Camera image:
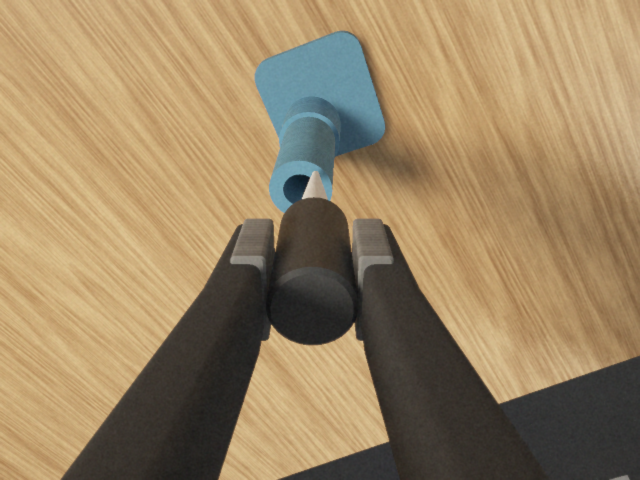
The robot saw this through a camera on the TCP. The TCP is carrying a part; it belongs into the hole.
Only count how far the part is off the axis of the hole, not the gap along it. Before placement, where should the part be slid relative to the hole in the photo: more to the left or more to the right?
It should be slid more to the left.
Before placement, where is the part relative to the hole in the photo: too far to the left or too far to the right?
It's too far to the right.
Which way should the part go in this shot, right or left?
It should go left.
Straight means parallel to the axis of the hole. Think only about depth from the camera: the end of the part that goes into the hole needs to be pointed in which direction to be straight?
Toward the camera
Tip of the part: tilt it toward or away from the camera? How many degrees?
Toward, 7°
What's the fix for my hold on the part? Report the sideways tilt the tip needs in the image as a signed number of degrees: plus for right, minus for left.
2°
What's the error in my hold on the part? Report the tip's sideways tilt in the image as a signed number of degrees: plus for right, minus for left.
-2°
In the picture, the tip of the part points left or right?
left
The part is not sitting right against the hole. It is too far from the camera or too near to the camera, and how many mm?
Too near to the camera, by 9 mm.
